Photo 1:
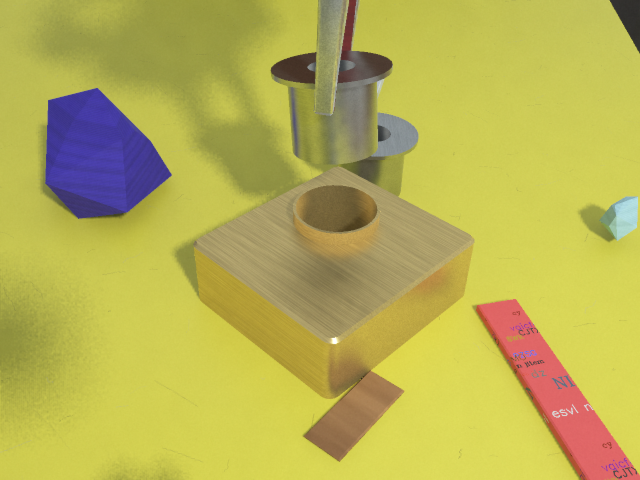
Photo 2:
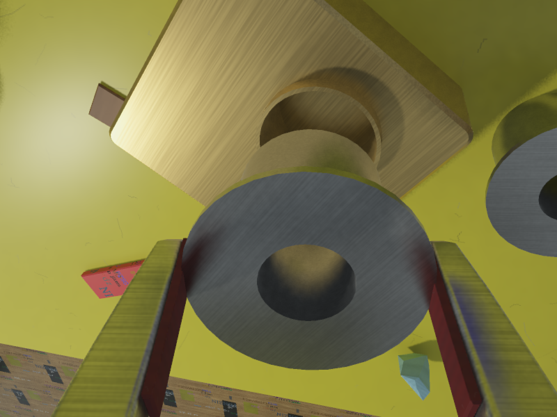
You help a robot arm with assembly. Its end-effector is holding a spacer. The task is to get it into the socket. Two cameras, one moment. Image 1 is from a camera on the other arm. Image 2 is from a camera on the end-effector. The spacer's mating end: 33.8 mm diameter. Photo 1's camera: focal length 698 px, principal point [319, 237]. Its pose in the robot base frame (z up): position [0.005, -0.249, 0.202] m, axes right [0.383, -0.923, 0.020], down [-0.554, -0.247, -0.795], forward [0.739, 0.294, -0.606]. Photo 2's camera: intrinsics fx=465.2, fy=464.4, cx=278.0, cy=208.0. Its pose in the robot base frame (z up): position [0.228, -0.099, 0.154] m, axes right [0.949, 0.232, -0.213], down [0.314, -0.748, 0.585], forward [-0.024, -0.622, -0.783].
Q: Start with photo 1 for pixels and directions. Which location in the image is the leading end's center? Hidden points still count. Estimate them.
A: [335, 147]
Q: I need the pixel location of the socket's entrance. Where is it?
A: [336, 207]
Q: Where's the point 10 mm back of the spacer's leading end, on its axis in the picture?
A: [334, 123]
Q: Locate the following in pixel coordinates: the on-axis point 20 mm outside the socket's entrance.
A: [338, 166]
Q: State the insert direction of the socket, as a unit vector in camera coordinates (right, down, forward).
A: [-0.02, 0.80, 0.61]
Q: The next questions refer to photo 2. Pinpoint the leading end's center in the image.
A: [310, 195]
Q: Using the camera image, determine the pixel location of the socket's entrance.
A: [316, 147]
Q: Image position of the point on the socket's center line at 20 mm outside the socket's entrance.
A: [305, 184]
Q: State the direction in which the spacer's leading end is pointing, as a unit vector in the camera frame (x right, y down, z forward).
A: [0.08, -0.52, 0.85]
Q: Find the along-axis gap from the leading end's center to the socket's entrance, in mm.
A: 27.0
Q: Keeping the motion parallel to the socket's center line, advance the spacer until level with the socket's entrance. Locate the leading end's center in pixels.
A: [325, 142]
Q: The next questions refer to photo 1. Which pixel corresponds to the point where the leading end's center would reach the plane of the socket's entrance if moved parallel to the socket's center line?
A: [333, 203]
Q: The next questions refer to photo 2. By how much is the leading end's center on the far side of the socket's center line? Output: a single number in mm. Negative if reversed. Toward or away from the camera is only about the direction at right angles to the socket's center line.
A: -2.2
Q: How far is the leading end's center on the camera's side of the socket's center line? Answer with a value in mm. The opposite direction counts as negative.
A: 2.2
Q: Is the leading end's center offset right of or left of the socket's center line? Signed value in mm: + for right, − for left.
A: 1.9
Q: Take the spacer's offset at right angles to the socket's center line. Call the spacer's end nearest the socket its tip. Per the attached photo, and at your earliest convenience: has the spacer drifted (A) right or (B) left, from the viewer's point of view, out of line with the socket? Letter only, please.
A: A
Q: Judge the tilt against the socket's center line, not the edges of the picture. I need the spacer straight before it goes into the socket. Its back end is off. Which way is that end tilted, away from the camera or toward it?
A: Toward the camera.
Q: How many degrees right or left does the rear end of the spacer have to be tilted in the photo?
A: 6° left.
